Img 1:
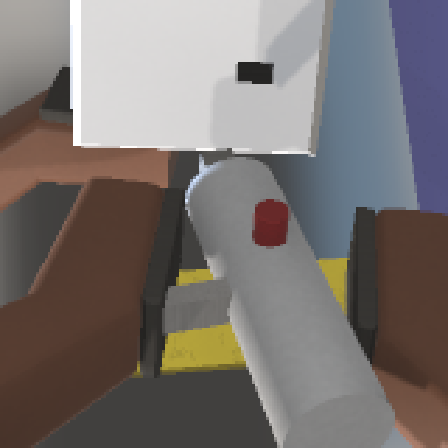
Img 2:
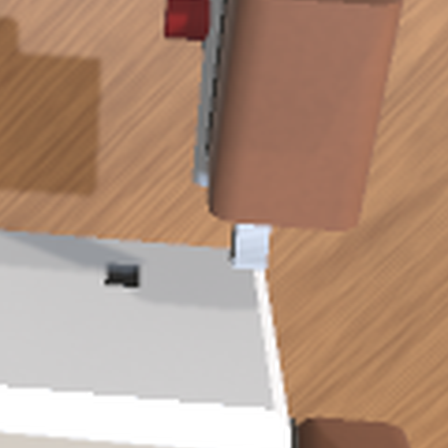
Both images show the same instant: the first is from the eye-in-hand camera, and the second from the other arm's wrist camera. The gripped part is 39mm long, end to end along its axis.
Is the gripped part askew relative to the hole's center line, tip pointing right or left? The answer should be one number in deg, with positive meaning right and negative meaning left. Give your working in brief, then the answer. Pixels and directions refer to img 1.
Tip at [215, 159]
30 mm back along its center line: [302, 353]
If it were straight, that would be at [216, 359]
The difference has a component of 86.6 px right
At about 10.82 px/mm, that's 86.6 / 10.82 = 8.0 mm
Its rear end leans asin(8.0 / 30) = 15° that way, so its tip points left
Answer: -15
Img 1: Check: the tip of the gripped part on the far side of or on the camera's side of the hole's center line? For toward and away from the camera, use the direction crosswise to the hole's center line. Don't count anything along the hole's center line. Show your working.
Img 1: tip at [215, 159], hole at [255, 72]
Img 2: tip at [247, 265], hole at [123, 275]
Let g be the gap along the axis, d the offset away from img 1's camera, and s the offset to the right in img 1
s ≈ -4.9 mm
In img 1 it looks 9.7 mm out along the axis: 0.55 g + 0.84 d + 0.03 s = 9.7
In img 2 it looks 1.7 mm out along the axis: 0.9 g + 0.05 d + 0.43 s = 1.7
Solving: g = 3.7 mm, d = 9.3 mm
Answer: far side
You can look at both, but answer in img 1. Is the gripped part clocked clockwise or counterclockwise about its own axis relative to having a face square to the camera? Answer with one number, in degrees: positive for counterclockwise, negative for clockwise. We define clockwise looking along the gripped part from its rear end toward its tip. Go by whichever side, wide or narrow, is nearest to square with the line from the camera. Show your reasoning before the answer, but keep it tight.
Across its tip, its midline runs from [199, 161] to [231, 156]
Square to the camera, that would run from [200, 165] to [230, 152]
So it's rolled about 22° clockwise
Answer: -22
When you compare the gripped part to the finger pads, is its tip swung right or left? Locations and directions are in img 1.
left
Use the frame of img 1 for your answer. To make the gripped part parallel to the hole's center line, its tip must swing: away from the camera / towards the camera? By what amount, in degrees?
1° away
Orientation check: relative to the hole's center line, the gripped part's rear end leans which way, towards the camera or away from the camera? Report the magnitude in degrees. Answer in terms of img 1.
1° away
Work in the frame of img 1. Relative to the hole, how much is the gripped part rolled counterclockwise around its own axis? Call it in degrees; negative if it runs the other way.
0
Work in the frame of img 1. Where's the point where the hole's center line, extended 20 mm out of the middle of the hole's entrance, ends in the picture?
[262, 183]
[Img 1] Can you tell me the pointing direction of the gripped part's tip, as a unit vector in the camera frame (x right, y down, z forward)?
[-0.28, -0.48, 0.83]
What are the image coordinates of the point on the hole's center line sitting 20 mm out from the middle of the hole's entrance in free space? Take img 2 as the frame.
[143, 44]
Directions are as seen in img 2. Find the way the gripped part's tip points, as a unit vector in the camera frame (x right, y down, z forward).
[-0.07, 0.99, 0.12]
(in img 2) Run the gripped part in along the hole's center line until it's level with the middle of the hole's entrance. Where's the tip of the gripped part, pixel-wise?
[242, 307]
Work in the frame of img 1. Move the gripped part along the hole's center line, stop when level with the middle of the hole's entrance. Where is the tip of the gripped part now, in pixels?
[215, 139]
